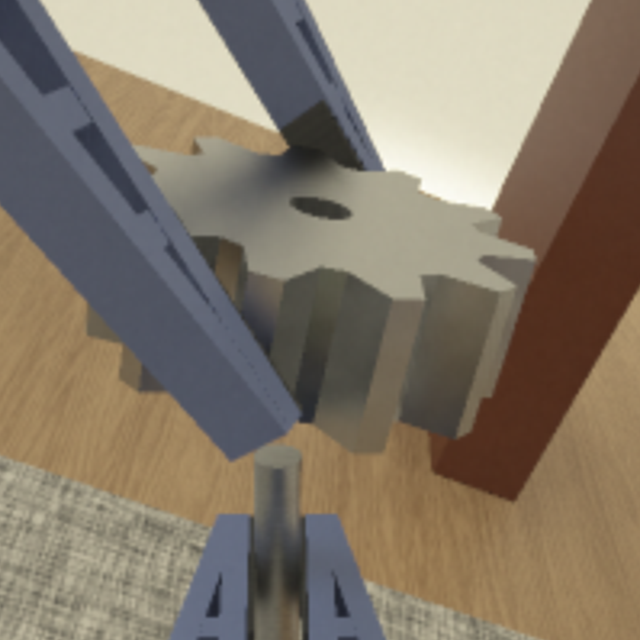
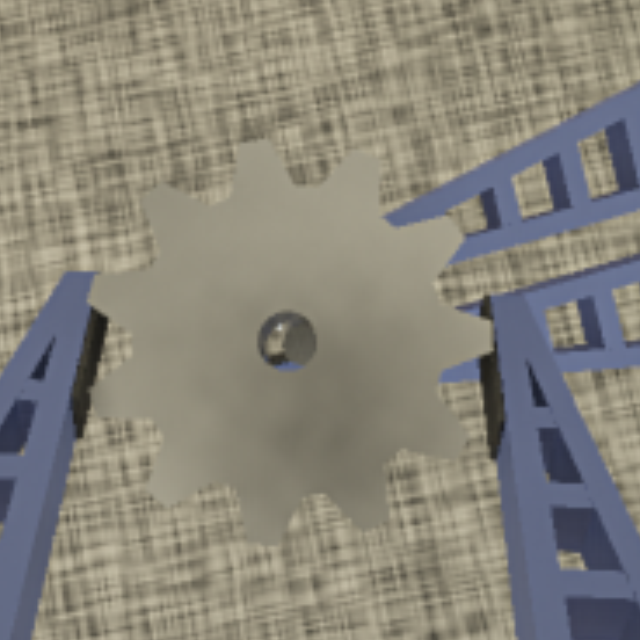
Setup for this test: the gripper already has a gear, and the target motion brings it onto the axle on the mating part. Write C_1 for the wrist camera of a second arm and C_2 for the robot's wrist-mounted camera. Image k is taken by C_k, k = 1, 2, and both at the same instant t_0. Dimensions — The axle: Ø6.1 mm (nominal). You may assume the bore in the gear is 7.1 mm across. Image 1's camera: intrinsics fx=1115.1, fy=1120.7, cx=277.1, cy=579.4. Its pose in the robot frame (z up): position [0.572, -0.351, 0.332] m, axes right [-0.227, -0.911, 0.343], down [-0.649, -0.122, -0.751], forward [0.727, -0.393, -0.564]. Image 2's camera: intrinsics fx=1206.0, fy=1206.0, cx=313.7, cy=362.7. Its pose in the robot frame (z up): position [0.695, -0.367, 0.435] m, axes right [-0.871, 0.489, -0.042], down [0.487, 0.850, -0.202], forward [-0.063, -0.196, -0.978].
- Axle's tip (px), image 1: (277, 456)
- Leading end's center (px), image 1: (291, 348)
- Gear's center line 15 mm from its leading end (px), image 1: (317, 225)
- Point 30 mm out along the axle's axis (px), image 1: (277, 215)
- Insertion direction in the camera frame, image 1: [0.00, 0.81, 0.58]
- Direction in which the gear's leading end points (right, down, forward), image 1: [-0.18, 0.80, 0.57]
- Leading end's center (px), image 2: (292, 348)
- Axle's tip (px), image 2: (303, 344)
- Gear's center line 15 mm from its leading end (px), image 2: (288, 342)
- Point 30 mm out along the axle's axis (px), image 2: (308, 375)
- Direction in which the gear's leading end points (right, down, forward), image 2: [0.02, 0.04, 1.00]
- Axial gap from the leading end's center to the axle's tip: 14 mm
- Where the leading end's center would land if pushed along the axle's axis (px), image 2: (291, 335)
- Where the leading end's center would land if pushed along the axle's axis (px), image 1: (290, 450)
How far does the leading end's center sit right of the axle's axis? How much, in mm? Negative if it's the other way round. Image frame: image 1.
2
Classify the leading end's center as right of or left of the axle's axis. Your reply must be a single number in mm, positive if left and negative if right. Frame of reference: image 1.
-2
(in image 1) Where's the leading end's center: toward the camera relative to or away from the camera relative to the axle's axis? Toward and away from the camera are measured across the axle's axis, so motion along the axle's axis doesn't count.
Away
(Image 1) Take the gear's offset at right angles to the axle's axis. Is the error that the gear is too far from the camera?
Yes
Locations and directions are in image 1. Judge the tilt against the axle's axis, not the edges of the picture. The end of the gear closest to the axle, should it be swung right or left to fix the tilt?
It should be swung right.
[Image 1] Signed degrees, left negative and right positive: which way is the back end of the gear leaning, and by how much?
+10°
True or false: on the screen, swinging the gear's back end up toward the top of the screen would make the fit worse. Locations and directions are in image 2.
True
